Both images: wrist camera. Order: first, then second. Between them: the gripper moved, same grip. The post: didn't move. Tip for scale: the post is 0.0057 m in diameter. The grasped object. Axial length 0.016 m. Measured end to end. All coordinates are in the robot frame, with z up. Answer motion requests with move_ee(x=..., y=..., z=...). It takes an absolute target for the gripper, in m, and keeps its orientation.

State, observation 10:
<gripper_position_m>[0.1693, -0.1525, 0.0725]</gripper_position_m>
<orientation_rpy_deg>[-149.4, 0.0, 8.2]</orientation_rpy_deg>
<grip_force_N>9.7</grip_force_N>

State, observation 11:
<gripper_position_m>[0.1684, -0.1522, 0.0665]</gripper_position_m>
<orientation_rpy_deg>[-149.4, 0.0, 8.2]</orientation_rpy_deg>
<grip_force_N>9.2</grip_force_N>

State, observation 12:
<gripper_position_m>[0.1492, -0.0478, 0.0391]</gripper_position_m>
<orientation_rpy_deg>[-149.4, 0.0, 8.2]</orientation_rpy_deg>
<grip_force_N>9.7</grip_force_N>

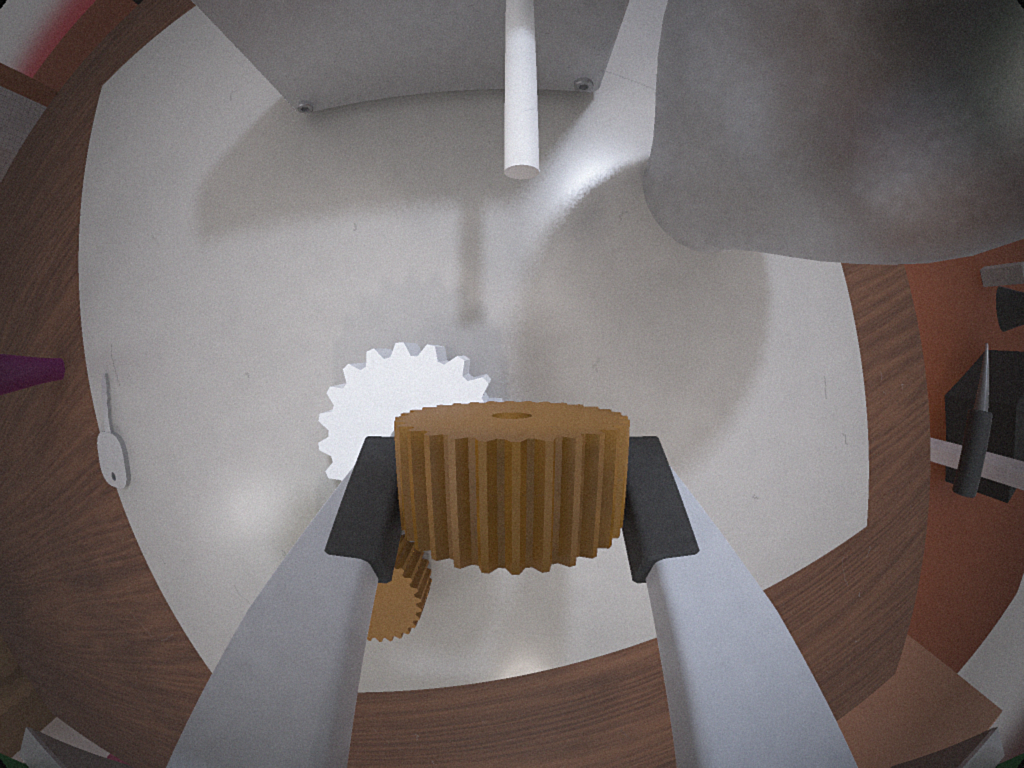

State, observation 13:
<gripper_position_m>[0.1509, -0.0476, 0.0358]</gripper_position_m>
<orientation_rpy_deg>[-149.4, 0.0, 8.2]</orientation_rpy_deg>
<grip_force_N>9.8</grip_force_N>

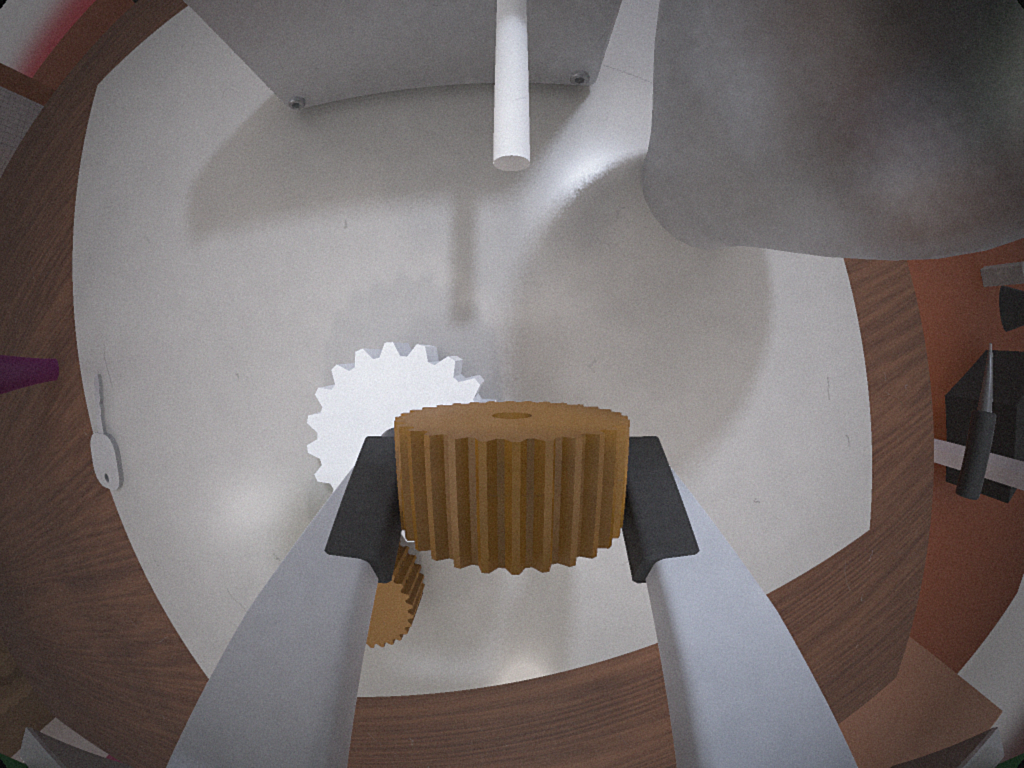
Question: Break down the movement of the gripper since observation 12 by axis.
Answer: [0.0017, 0.0002, -0.0033]

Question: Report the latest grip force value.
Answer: 9.8 N

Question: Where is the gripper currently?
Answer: [0.1509, -0.0476, 0.0358]
